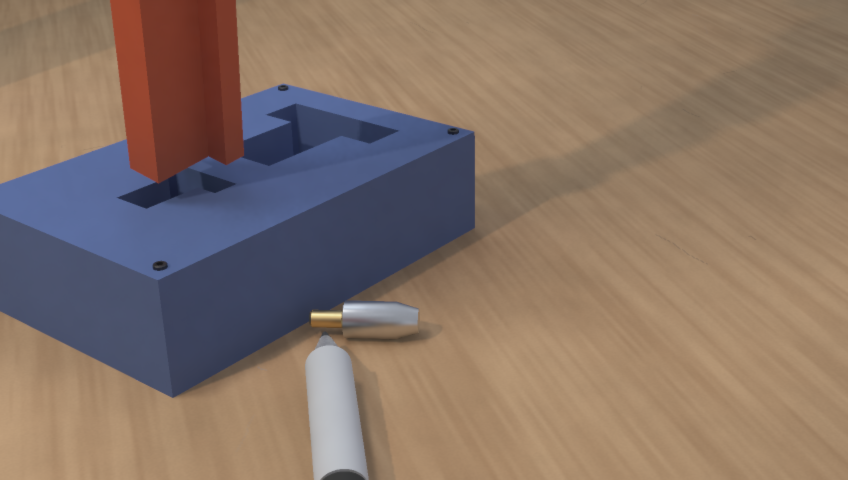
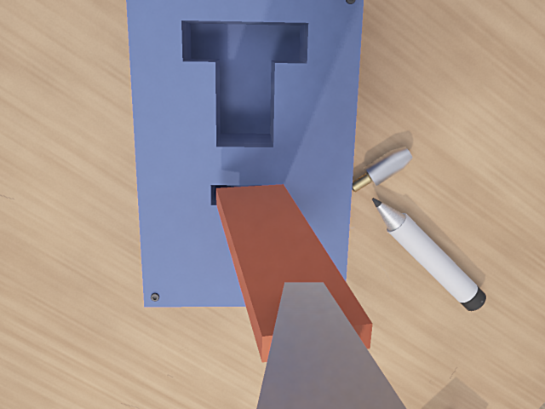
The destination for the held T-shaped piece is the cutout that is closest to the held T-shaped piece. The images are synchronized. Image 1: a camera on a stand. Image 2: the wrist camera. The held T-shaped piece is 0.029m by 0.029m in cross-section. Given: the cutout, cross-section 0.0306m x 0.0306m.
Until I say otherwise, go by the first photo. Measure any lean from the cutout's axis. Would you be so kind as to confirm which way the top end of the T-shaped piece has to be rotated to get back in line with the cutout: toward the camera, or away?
Away
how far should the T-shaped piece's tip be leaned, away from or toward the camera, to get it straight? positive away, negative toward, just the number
-11°
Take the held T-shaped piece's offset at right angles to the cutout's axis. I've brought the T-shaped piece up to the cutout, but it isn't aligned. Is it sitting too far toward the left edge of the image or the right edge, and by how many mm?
The right edge, 4.2 mm
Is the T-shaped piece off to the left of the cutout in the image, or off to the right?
It's off to the right.
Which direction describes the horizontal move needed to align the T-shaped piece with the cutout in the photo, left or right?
Left
